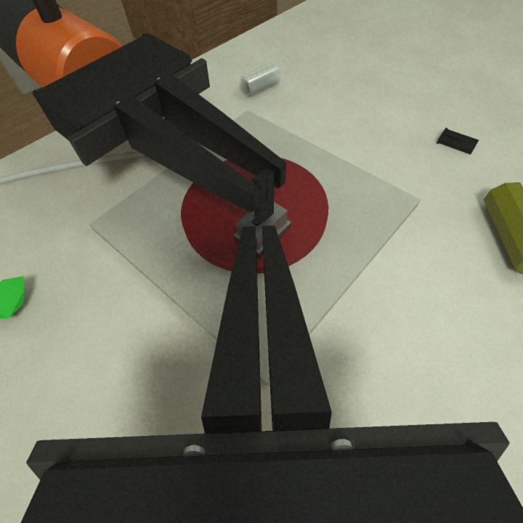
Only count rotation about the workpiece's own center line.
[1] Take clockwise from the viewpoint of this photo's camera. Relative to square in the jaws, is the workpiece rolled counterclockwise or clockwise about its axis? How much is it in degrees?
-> 11.9° counterclockwise

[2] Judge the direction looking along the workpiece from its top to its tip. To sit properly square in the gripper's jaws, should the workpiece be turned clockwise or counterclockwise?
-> Clockwise

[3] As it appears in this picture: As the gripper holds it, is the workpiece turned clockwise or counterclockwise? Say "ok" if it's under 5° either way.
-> Counterclockwise
